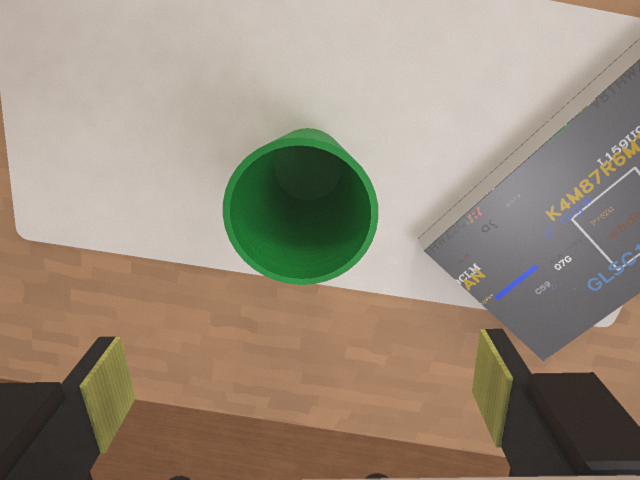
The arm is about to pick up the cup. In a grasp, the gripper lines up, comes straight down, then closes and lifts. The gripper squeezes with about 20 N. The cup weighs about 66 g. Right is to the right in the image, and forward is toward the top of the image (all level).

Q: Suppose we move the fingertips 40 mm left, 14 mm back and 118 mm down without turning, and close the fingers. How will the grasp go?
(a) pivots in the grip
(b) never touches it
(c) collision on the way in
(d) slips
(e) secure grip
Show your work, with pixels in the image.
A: Open fingertips: [148, 250] and [334, 245]
Their height above the table: 67 mm
Way in: a finger hits the cup at [336, 274].
Answer: c

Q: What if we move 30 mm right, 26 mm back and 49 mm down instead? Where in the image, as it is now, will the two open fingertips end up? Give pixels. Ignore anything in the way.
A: [254, 341] and [501, 336]
